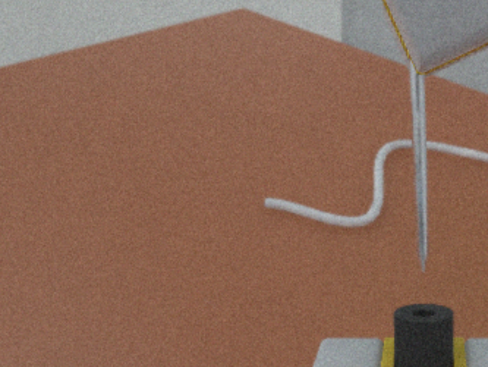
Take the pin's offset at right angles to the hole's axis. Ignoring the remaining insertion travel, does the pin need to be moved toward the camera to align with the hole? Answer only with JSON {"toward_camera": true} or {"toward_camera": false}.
{"toward_camera": false}
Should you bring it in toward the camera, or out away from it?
Out away from it
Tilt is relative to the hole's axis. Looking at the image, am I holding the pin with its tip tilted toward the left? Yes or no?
No
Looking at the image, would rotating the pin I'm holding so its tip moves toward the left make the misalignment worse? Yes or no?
No
